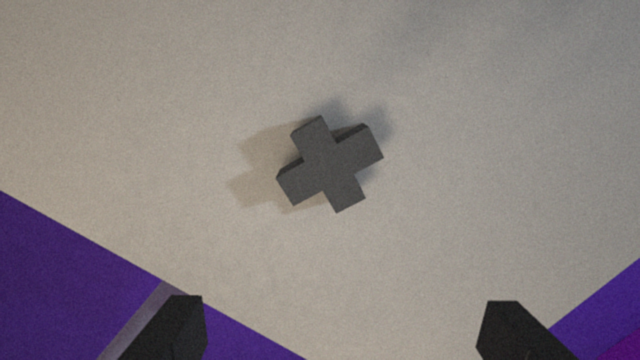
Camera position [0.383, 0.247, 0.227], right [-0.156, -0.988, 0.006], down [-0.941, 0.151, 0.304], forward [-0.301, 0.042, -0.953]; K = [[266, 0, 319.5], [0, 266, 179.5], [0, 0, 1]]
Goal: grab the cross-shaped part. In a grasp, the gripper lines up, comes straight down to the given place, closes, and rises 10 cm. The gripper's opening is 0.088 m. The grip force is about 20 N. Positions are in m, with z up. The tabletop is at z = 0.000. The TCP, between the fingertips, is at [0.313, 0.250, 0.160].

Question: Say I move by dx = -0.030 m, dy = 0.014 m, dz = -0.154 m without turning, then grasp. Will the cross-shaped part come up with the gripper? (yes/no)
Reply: no

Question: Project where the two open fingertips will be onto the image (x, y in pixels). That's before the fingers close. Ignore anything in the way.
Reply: [268, 211] and [365, 213]

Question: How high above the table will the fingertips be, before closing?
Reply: 0.006 m
